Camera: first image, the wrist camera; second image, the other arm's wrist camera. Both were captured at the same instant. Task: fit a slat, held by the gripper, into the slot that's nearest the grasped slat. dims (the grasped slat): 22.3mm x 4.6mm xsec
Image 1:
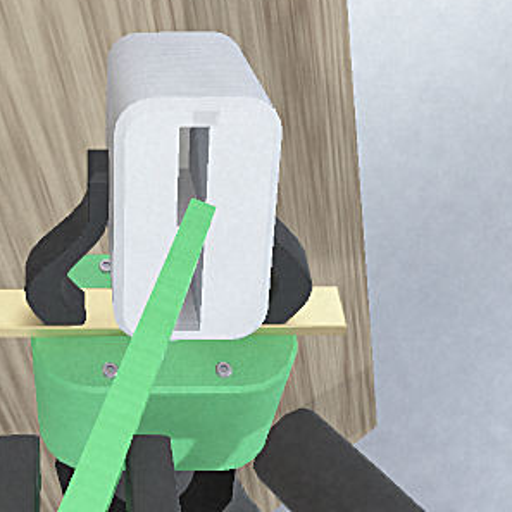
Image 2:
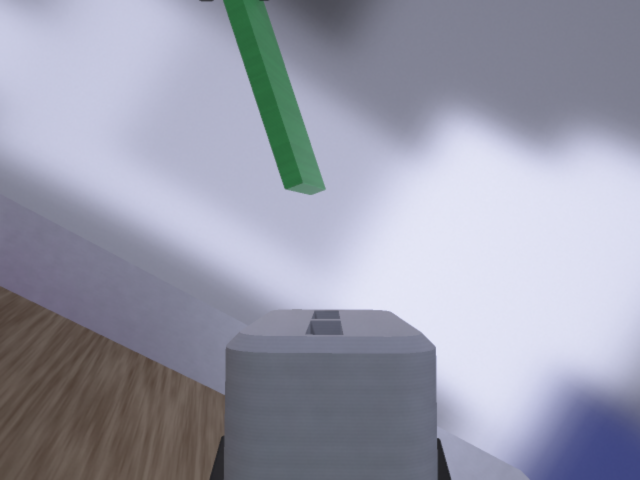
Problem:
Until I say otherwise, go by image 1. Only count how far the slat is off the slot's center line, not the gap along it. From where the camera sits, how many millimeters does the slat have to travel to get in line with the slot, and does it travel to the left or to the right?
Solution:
4.6 mm, to the right
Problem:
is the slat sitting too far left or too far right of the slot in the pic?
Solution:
too far left
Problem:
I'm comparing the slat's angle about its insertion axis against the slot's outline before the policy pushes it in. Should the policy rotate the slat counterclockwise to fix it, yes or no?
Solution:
Yes.
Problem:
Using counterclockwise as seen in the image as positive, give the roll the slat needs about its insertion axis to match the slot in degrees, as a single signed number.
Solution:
13.8
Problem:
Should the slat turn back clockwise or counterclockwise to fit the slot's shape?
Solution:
counterclockwise
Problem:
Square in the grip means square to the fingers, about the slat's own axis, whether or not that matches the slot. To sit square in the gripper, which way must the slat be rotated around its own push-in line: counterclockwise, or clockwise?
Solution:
It must be rotated counterclockwise, by 13.6 degrees.
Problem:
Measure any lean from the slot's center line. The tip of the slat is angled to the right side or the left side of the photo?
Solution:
It is angled to the right side.
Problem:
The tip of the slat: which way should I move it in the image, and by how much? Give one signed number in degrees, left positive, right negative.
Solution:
18.0°
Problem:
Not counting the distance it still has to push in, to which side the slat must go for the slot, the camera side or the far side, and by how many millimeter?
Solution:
To the far side, 1.4 mm.
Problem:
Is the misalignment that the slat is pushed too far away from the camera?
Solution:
No
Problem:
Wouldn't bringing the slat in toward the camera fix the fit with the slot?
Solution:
No
